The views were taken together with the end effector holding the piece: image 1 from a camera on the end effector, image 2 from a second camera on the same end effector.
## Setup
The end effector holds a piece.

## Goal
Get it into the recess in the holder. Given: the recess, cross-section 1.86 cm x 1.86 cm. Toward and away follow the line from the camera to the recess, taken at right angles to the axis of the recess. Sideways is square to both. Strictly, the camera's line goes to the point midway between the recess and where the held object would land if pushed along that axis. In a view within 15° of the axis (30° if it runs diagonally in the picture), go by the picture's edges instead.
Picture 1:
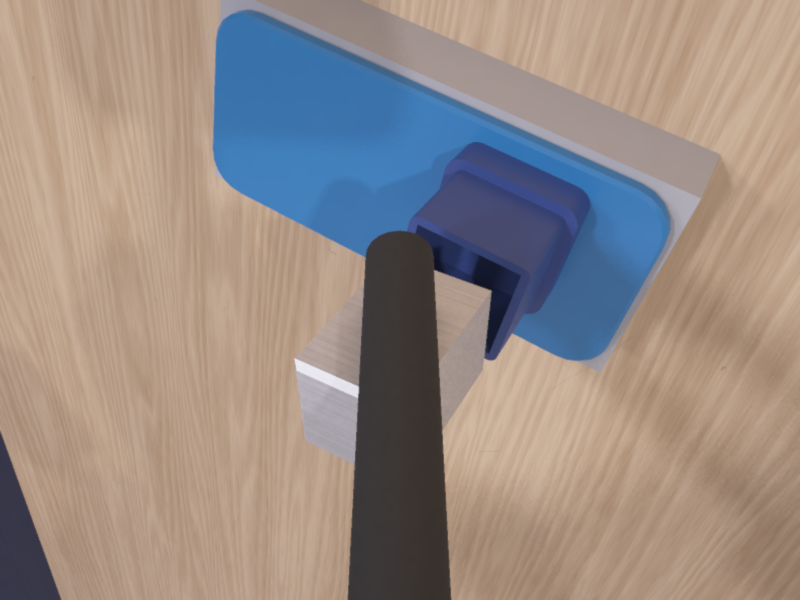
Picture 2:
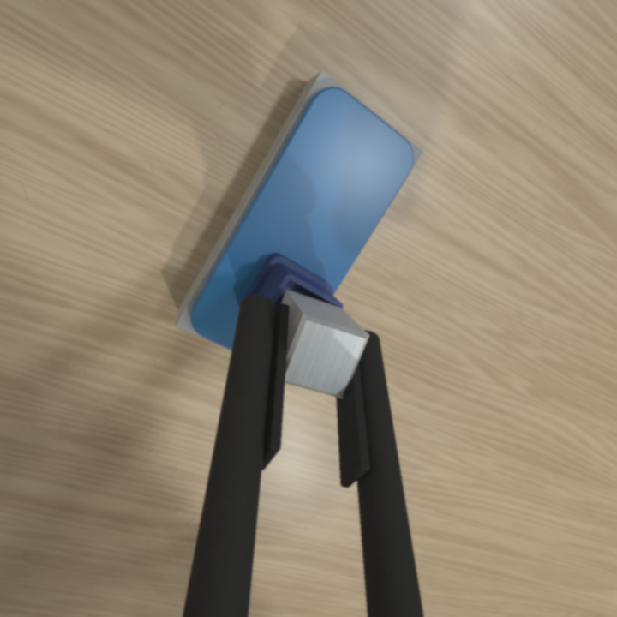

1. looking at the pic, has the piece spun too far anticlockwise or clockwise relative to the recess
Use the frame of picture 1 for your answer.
anticlockwise

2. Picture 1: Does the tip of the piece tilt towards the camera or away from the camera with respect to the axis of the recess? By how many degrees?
towards, 4 degrees
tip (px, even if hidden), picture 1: (440, 310)
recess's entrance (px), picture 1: (454, 291)
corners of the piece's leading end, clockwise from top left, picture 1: (399, 258), (487, 289), (480, 360), (399, 327)
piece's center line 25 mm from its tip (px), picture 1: (358, 414)
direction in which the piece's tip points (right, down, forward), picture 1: [0.50, -0.58, 0.64]
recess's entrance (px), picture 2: (299, 318)
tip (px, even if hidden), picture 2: (303, 325)
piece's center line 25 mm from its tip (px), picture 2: (322, 355)
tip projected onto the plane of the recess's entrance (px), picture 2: (299, 319)
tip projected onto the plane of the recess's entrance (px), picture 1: (454, 291)

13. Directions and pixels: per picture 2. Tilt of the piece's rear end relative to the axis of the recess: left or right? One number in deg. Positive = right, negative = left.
-3

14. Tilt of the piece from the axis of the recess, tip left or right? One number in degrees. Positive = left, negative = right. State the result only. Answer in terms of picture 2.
-3
